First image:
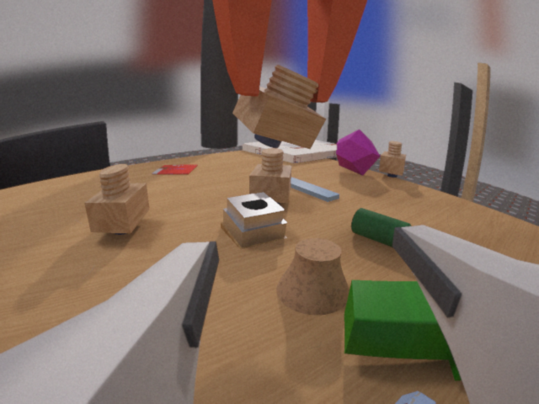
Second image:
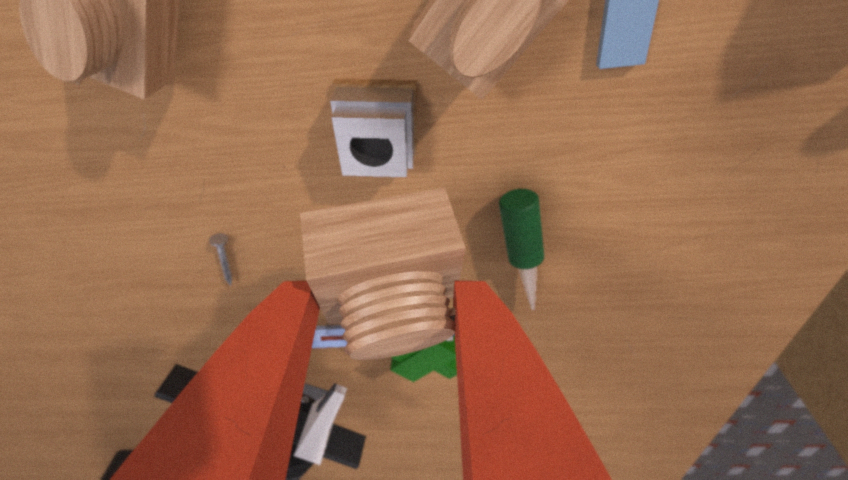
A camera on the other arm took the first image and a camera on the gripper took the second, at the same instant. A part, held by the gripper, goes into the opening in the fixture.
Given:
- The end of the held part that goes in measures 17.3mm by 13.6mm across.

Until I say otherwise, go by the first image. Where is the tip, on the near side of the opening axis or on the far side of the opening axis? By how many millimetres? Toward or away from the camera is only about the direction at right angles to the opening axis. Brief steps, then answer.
The first image: tip at (266, 142), opening at (254, 203)
The second image: tip at (374, 211), opening at (371, 149)
Let g be the gap along the axis, d the offset away from the first image's camera, and s the offset to the right in the first image
s ≈ 4.4 mm
In the first image it looks 38.8 mm out along the axis: 0.89 g + 0.45 d - 0.01 s = 38.8
In the second image it looks 19.5 mm out along the axis: 0.59 g - 0.79 d + 0.18 s = 19.5
Solving: g = 40.4 mm, d = 6.5 mm
=> 6.5 mm to the far side
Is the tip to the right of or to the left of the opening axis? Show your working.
Tip at (266, 142), opening at (254, 203)
Gap along the axis ≈ 40.3 mm
Pushed straight in, it lands at (261, 200)
Its miss has a component of 6.5 px right
Scale that way ≈ 1.5 px/mm
Offset = 6.5 / 1.5 = 4.3 mm
=> Right
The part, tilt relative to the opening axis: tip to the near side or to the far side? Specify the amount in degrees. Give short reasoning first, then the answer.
If it were straight, the part would be seen about 76° from end-on
It's seen about 75° from end-on
Its rear end leans 76 - 75 = 1° to the near side, so its tip points to the far side
=> 1 degree to the far side
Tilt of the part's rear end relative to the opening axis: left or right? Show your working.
Tip at (266, 142)
30 mm back along its center line: (286, 98)
If it were straight, that would be at (270, 94)
The difference has a component of 16.7 px right
At about 1.68 px/mm, that's 16.7 / 1.68 = 9.9 mm
Its rear end leans asin(9.9 / 30) = 19° that way, so its tip points left
=> Right
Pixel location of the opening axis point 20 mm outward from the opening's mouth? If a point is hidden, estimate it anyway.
(256, 175)
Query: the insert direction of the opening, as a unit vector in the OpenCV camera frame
[-0.08, 0.89, 0.44]
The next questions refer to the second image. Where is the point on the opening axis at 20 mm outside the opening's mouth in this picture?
(364, 180)
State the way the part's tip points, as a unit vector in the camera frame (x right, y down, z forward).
[-0.23, -0.82, 0.52]
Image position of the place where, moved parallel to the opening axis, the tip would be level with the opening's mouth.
(387, 142)
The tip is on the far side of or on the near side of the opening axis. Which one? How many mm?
5.0 mm to the near side
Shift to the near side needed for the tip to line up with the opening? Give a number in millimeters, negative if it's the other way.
-5.0
